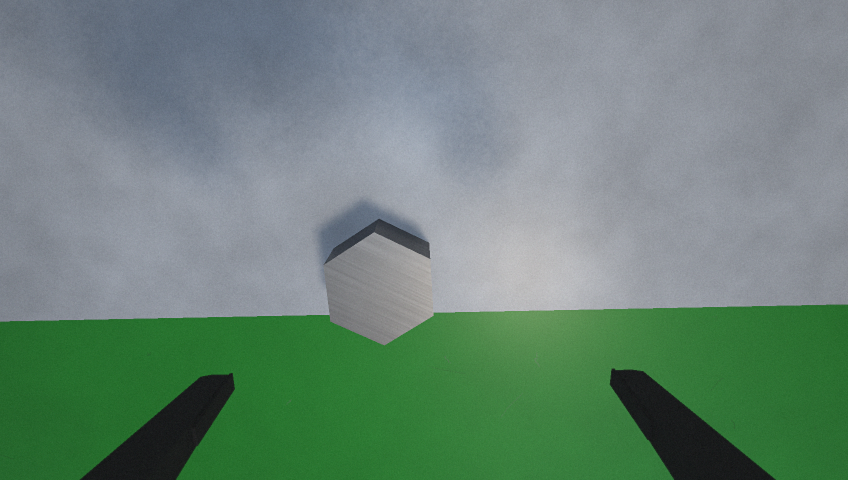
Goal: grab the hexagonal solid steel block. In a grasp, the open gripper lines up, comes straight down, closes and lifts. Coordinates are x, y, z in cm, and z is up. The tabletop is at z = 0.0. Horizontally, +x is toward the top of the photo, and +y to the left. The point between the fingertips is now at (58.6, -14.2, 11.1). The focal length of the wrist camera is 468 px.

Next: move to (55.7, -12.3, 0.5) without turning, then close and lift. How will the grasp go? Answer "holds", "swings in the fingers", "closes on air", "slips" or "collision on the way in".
slips

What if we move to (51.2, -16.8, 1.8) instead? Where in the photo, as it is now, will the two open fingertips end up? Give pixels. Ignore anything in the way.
(366, 402) and (573, 399)

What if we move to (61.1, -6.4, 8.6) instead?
(13, 269) and (349, 265)
